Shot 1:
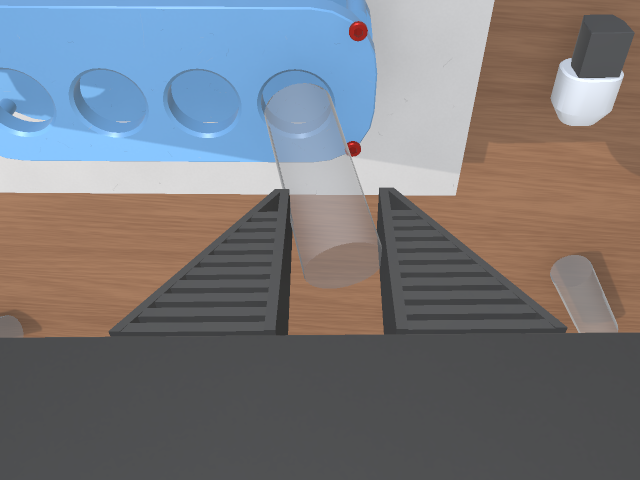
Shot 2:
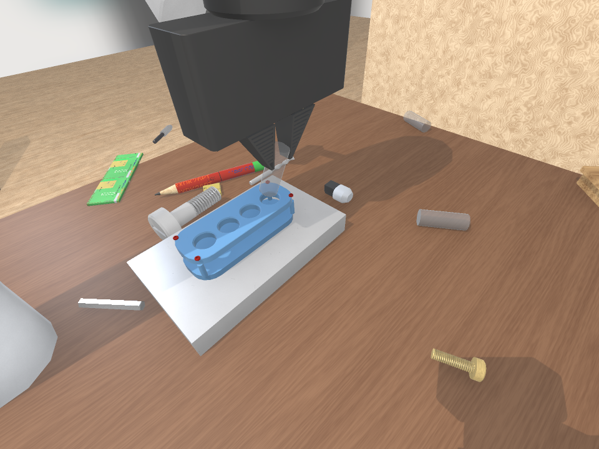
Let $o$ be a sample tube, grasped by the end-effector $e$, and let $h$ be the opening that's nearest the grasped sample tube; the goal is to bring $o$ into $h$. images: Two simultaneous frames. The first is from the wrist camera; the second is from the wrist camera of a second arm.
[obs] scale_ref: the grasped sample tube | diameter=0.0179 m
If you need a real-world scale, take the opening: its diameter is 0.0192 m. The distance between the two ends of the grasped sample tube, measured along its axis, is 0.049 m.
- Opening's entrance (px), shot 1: (296, 105)
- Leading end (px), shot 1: (298, 107)
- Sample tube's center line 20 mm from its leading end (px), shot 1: (314, 165)
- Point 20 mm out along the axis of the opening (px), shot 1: (293, 147)
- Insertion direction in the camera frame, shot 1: [0.01, -0.68, 0.73]
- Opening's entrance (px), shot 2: (270, 197)
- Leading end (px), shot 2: (268, 191)
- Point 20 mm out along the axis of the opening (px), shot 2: (267, 181)
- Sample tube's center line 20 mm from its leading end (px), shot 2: (272, 174)
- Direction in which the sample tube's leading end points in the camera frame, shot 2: [-0.28, 0.69, 0.66]
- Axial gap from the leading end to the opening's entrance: 6 mm
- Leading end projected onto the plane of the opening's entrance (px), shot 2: (268, 196)
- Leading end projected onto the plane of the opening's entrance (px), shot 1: (298, 96)
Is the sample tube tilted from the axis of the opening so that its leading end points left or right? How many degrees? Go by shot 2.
19° left
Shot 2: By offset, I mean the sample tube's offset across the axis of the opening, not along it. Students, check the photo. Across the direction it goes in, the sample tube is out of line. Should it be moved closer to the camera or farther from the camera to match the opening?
Closer
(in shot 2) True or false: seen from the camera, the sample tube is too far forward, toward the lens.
False
